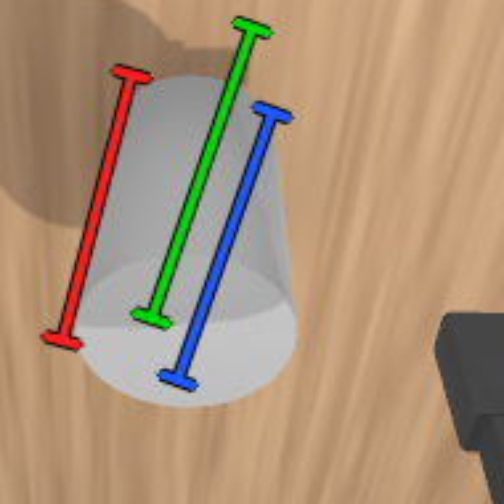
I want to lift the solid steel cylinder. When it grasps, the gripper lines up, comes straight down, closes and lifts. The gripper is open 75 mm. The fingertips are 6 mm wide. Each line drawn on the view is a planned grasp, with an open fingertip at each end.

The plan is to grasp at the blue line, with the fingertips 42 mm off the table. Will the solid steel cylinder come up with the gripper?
Yes
